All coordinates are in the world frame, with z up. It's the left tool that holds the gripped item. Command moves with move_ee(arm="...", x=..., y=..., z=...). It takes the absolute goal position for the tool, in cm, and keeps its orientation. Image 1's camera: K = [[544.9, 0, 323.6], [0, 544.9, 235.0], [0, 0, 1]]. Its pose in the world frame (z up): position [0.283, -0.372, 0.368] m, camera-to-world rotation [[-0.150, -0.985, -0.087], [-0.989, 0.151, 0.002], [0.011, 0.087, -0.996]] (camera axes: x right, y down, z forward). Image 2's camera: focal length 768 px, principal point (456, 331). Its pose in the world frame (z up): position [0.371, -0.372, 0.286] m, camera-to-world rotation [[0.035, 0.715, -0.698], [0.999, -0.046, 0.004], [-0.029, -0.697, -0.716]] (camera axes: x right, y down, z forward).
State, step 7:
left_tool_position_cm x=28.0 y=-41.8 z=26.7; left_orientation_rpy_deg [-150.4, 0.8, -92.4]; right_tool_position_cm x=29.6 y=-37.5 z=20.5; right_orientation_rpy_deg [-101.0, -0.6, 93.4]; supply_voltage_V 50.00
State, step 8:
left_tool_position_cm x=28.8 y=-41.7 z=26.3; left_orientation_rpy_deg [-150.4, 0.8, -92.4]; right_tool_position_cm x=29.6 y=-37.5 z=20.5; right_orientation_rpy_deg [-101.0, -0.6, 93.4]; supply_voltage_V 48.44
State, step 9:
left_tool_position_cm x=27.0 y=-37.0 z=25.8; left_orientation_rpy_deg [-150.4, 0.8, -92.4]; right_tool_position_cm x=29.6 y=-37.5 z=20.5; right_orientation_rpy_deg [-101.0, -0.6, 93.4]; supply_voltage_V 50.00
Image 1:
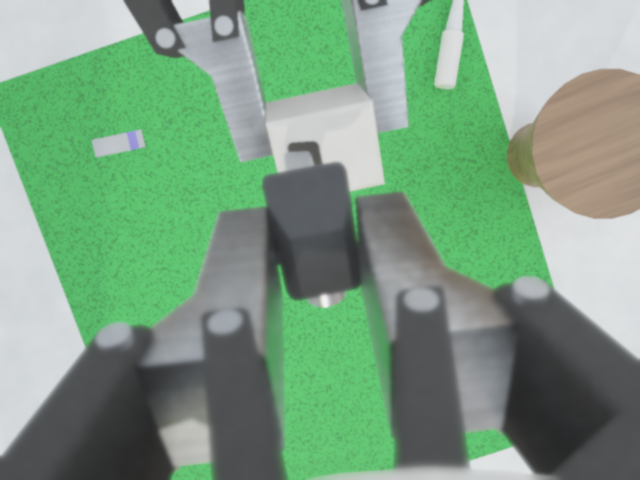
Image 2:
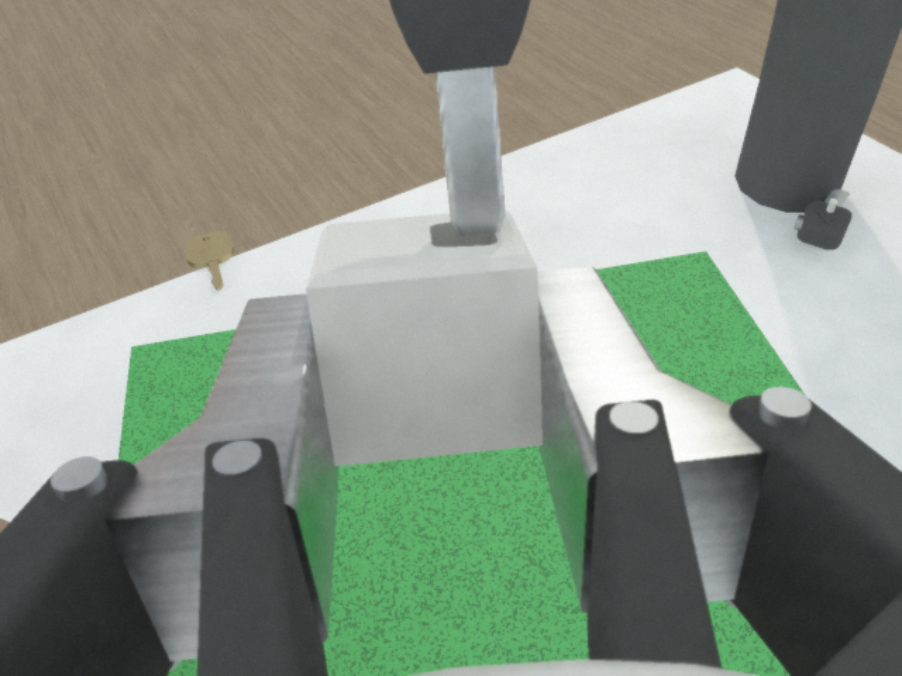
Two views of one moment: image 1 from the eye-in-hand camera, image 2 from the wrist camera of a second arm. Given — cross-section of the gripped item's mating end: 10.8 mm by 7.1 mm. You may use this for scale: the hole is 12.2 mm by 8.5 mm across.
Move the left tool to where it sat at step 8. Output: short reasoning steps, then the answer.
Now at x=27.0 y=-37.0 z=25.8
Move by x=1.8 y=-4.7 z=0.5
x: 27.0 + 1.8 = 28.8
y: -37.0 - 4.7 = -41.7
z: 25.8 + 0.5 = 26.3
Answer: move_ee(arm="left", x=28.8, y=-41.7, z=26.3)
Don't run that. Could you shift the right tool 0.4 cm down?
move_ee(arm="right", x=29.6, y=-37.5, z=20.1)
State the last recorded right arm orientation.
[-101.0, -0.6, 93.4]
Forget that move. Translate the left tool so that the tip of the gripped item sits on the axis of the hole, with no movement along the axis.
move_ee(arm="left", x=27.1, y=-37.2, z=25.8)
